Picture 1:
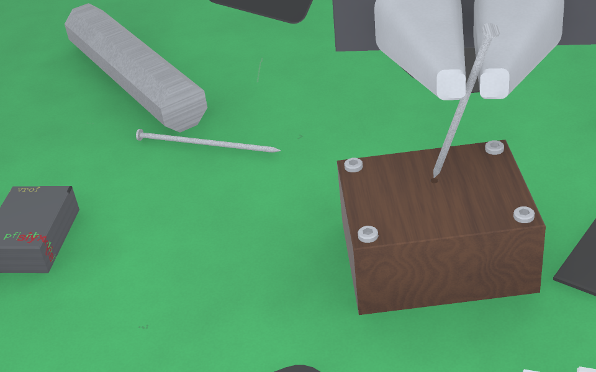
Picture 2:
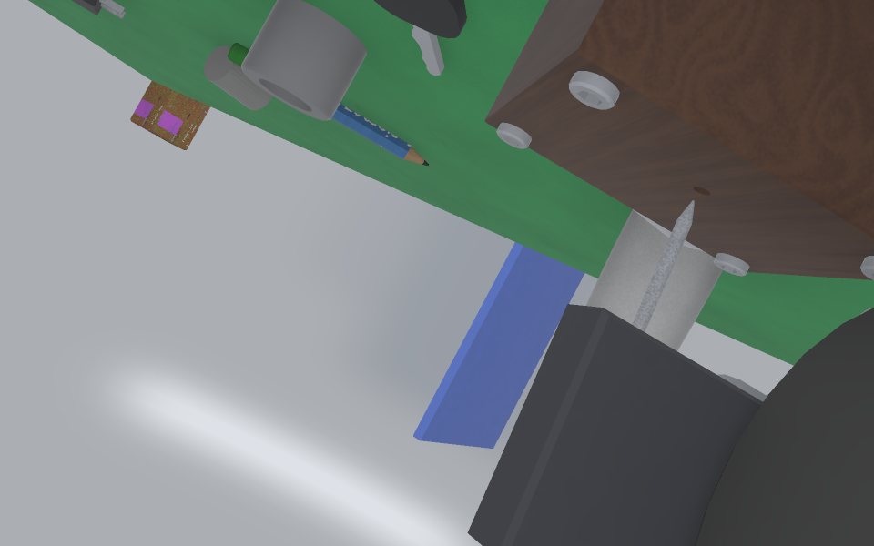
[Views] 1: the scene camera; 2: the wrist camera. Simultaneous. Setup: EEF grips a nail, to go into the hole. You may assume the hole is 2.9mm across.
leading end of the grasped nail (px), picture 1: (434, 177)
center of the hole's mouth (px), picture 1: (434, 180)
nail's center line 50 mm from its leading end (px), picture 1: (474, 73)
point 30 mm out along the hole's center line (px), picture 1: (433, 107)
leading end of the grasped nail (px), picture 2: (693, 200)
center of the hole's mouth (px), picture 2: (701, 190)
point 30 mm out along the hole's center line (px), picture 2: (613, 360)
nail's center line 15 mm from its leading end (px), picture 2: (656, 287)
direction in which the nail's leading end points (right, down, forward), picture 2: [0.31, -0.92, -0.25]
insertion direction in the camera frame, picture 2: [0.47, -0.88, 0.04]
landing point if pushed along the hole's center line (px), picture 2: (698, 190)
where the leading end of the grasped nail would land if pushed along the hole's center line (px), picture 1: (434, 181)
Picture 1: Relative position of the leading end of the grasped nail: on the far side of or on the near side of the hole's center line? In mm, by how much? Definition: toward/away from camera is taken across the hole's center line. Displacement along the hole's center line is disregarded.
near side, 0.6 mm
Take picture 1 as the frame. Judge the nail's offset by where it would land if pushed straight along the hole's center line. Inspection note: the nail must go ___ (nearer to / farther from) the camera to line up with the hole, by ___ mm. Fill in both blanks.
Farther from, 0.6 mm
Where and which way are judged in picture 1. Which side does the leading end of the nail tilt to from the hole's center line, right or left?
left
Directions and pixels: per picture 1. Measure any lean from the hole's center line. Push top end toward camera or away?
away
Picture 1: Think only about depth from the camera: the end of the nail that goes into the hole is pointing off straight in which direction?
Away from the camera
